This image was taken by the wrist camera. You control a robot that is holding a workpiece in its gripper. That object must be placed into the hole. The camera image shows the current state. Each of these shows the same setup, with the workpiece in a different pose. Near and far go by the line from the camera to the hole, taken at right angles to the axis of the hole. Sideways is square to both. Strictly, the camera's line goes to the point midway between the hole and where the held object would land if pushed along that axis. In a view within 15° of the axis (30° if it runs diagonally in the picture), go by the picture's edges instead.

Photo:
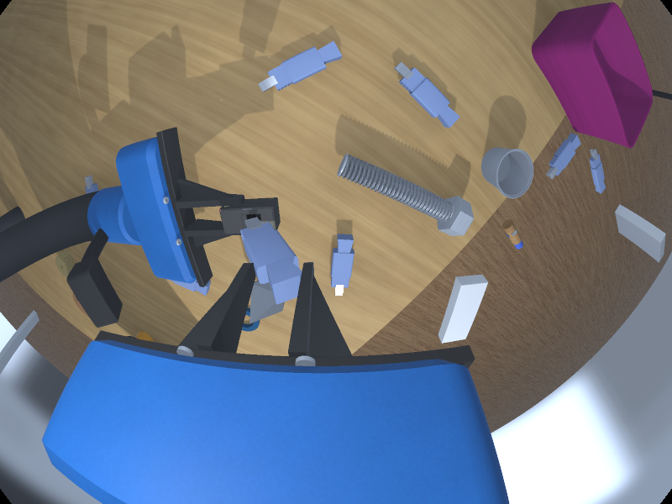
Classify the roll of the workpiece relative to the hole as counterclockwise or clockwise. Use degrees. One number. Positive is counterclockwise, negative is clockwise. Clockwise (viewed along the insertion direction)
0.0

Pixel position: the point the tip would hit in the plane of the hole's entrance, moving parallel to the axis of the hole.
x=253, y=221

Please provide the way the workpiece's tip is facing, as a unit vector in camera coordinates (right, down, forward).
[-0.50, -0.50, 0.71]

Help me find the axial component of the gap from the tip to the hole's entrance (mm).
4.0 mm

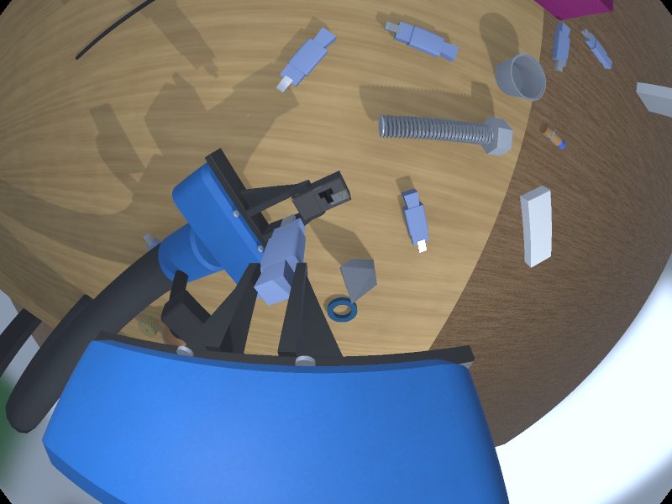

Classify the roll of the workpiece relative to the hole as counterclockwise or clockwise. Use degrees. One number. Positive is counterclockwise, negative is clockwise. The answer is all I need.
-1.7

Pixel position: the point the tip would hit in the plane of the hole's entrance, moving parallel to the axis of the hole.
x=294, y=210

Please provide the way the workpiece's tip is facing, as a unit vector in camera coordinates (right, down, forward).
[-0.05, -0.54, 0.84]

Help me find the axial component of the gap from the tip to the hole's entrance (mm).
16.7 mm

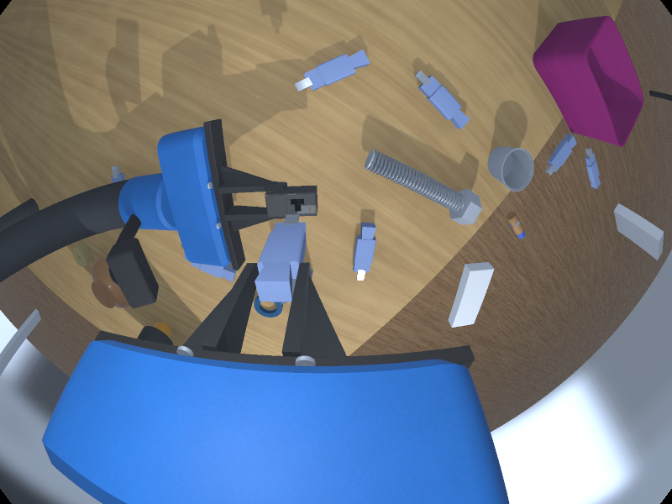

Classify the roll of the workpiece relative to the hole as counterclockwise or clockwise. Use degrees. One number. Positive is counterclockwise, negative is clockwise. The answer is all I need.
0.0

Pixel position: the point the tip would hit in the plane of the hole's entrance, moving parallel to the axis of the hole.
x=297, y=205

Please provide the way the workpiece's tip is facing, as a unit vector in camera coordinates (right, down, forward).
[-0.02, -0.55, 0.83]

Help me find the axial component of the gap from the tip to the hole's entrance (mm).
23.3 mm
